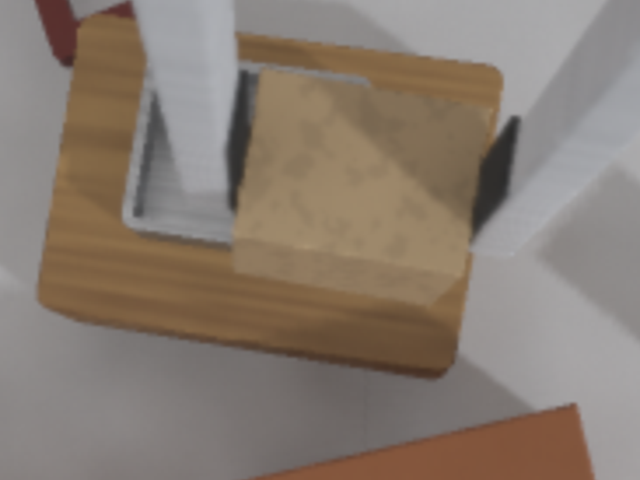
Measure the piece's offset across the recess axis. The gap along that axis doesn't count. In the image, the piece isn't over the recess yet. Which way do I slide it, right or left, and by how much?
Left, 16.1 mm

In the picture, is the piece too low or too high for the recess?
It's too low in the picture.

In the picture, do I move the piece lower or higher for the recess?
Move it higher in the picture.

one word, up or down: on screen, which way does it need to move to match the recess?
up

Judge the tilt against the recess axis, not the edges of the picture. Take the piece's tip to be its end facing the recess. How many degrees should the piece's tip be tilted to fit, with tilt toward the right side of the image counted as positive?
8°

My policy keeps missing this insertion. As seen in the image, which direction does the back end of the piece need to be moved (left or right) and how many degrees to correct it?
Left, 8 degrees
